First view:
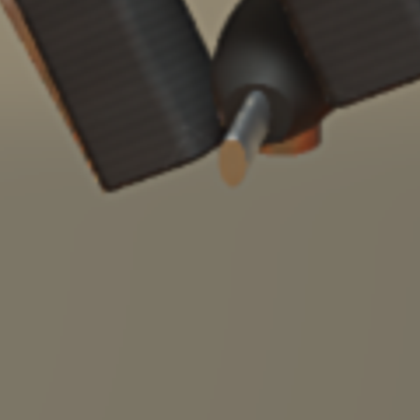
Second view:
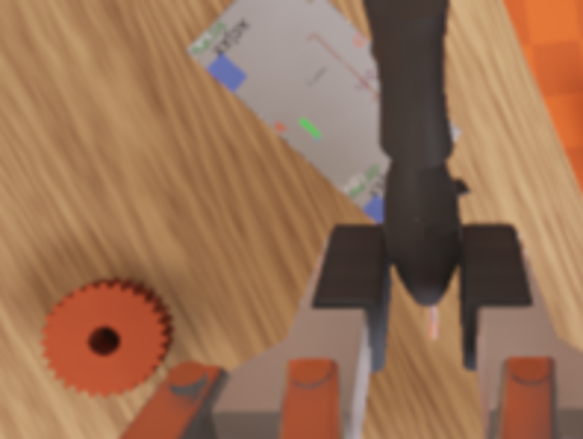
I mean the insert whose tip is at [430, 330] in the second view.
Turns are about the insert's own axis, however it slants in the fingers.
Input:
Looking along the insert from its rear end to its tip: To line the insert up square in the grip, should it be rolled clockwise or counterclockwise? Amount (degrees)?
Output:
Clockwise, 27°
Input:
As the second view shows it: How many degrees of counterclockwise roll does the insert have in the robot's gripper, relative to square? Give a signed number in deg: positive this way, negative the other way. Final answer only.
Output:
27
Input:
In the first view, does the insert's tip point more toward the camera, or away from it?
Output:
Toward
